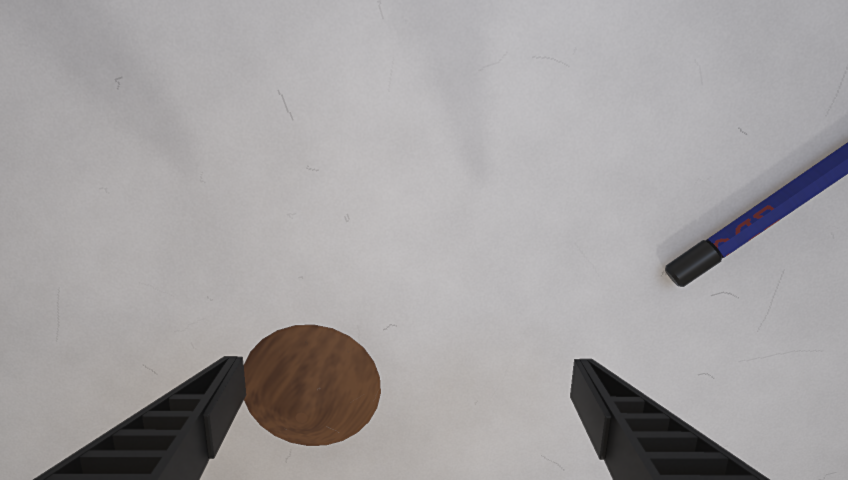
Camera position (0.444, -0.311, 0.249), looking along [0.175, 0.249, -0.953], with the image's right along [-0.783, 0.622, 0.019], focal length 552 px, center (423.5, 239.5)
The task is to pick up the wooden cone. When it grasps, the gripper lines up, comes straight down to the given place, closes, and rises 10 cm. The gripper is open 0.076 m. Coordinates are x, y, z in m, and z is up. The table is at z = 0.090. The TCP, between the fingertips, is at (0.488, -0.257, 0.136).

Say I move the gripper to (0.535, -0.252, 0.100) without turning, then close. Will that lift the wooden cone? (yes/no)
no

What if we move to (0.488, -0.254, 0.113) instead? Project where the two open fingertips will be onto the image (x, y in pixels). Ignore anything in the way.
(278, 339) and (555, 341)

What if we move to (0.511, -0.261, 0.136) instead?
(164, 419) and (483, 421)

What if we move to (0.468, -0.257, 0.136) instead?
(310, 325) and (644, 328)

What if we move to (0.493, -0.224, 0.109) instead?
(340, 413) and (596, 414)
